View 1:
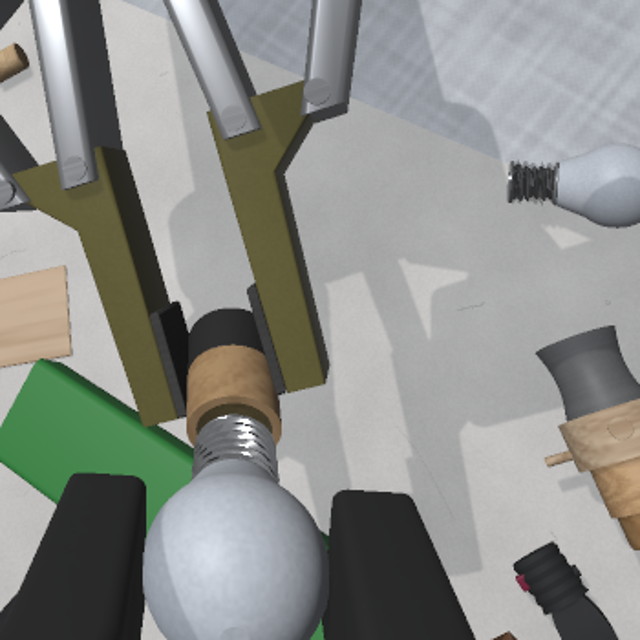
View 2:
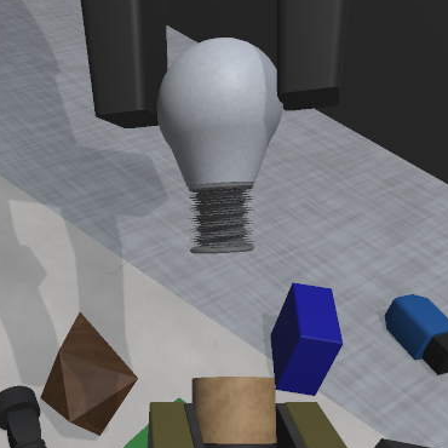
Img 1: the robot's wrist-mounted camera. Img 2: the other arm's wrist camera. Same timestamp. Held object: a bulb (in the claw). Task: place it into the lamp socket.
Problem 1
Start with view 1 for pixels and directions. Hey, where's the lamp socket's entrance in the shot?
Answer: (234, 430)

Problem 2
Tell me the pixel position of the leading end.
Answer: (234, 448)

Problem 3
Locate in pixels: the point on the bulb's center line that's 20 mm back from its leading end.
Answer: (234, 538)

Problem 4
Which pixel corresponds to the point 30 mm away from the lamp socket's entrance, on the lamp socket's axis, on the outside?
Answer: (239, 582)

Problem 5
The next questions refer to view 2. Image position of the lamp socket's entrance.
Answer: (232, 378)

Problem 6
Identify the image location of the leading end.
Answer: (222, 251)

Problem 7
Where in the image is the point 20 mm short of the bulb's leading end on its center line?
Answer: (219, 138)

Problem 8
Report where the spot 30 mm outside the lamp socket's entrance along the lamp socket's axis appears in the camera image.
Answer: (230, 237)

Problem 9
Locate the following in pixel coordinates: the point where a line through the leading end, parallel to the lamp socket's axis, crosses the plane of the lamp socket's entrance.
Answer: (224, 373)

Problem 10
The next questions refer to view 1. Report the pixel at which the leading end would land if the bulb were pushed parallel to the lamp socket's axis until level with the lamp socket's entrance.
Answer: (231, 344)

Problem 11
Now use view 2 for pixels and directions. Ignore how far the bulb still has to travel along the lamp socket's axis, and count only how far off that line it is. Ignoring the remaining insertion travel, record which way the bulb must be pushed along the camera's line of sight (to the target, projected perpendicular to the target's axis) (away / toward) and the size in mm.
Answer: Away, 20.1 mm

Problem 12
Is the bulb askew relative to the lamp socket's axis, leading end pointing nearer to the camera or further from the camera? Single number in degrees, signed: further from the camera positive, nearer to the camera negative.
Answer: 16

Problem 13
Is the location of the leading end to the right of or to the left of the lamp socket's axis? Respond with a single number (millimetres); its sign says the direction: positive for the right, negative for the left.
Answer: -1.6

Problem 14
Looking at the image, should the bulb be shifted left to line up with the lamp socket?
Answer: No

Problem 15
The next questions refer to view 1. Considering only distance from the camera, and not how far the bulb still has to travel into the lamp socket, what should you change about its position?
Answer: Move it farther from the camera
